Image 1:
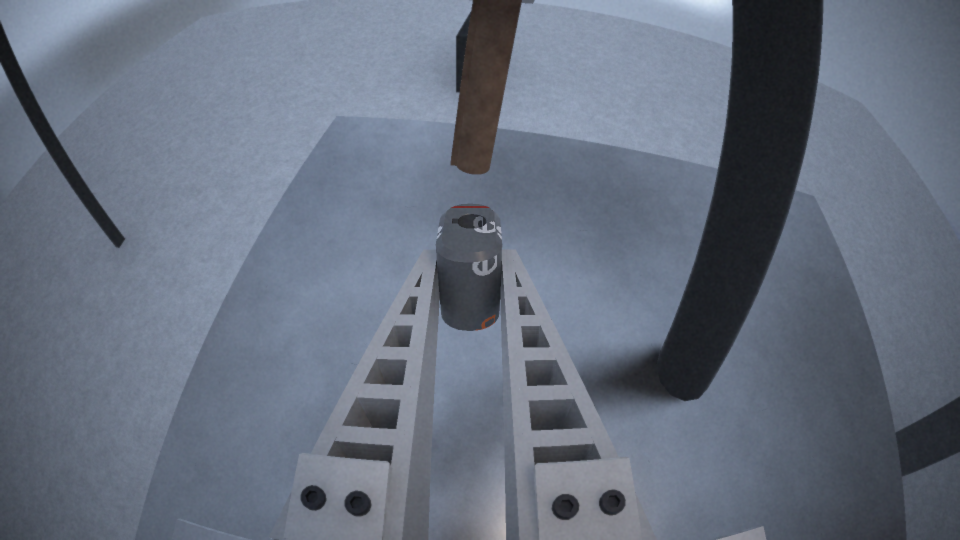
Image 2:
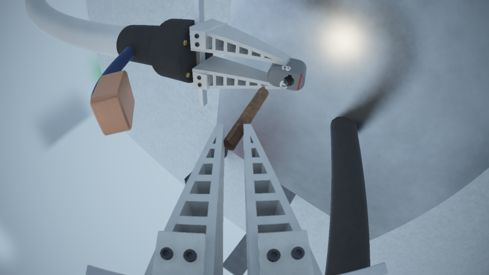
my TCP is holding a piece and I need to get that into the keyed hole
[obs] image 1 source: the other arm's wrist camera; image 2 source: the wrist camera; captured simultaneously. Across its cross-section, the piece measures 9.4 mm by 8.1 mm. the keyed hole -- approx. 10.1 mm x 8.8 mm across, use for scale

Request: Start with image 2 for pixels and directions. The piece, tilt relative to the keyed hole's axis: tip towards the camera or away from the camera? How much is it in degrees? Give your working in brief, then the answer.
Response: Tip at x=263, y=92
50 mm back along its center line: x=230, y=141
If it were straight, that would be at x=242, y=136
The difference has a component of 10.1 px away from the camera
At about 1.21 px/mm, that's 10.1 / 1.21 = 8.3 mm
Its tail end leans asin(8.3 / 50) = 10° that way, so its tip points towards the camera
Final answer: towards, 10°

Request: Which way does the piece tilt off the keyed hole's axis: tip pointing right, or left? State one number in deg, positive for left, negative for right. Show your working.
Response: Tip at x=263, y=92
50 mm back along its center line: x=230, y=141
If it were straight, that would be at x=242, y=136
The difference has a component of 10.1 px left
At about 1.76 px/mm, that's 10.1 / 1.76 = 5.7 mm
Its tail end leans asin(5.7 / 50) = 7° that way, so its tip points right
Final answer: -7
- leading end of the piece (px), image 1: x=472, y=165
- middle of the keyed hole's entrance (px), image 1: x=471, y=220
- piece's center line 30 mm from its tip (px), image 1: x=493, y=43
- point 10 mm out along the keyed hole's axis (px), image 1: x=471, y=190
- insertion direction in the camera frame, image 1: [0.00, 0.80, 0.60]
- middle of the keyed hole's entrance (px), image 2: x=288, y=81
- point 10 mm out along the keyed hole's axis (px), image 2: x=287, y=86
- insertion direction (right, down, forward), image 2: [0.30, -0.65, 0.70]
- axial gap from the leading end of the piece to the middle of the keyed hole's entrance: 24.2 mm
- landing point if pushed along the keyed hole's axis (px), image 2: x=270, y=77
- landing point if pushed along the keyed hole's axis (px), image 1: x=473, y=249
